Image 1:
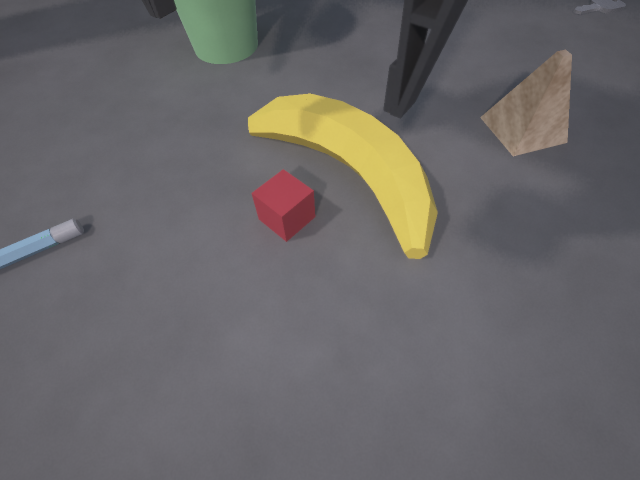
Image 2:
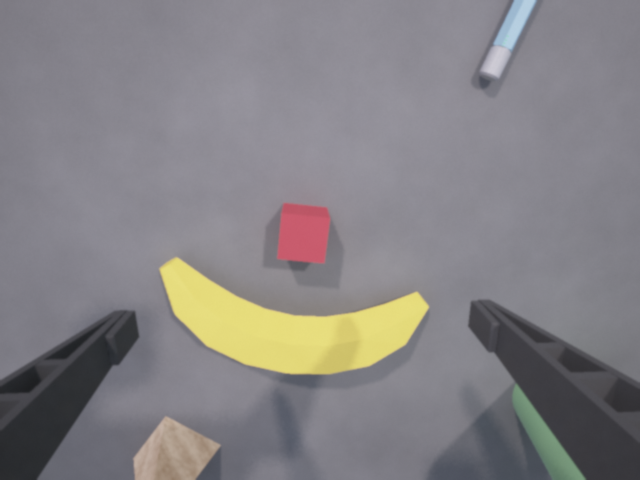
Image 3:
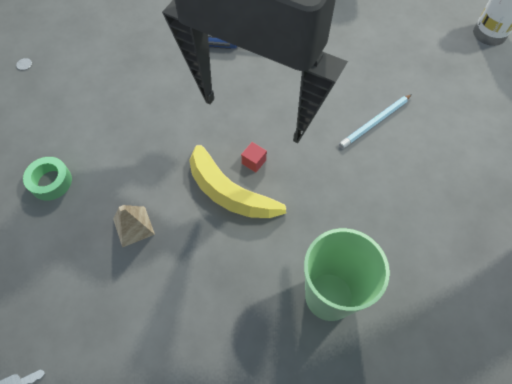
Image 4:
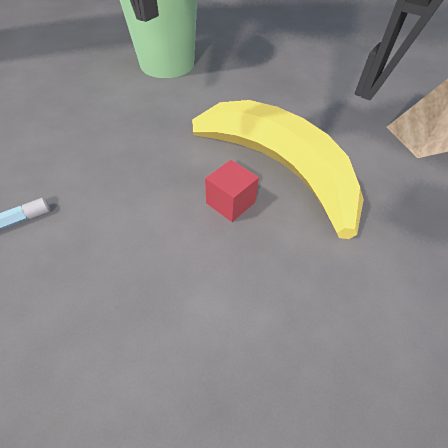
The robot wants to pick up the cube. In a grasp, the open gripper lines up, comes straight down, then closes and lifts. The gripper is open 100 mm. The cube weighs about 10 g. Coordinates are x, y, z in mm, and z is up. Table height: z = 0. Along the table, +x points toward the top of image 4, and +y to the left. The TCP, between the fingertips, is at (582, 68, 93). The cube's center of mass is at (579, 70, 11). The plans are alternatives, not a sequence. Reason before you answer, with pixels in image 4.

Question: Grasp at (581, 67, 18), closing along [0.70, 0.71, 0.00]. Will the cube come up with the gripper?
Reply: Open fingertips: (181, 142) and (304, 229)
Their height above the table: 18 mm
Way in: clear.
The fingers overlap it by 4 mm from their tips.
Width at the pads: 22 mm
Once gripped, the pads press on it head-on.
Weight: about 10 g
Center of mass: (231, 190), 3 mm horizontally from the middle of where it's gripped
The pads can hold that.
Answer: Yes

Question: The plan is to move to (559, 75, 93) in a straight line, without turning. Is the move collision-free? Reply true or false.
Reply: Path of the gripper's tip: (242, 49) to (224, 79)
Height above the table: 93 mm to 93 mm
Nothing is in the way.
Answer: true

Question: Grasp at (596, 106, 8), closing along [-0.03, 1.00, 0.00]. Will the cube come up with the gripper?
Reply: Open fingertips: (97, 175) and (250, 174)
Their height above the table: 8 mm
Way in: clear.
The fingers overlap it by 15 mm from their tips.
They only catch its edge, so the first finger pushes it aside.
Answer: No
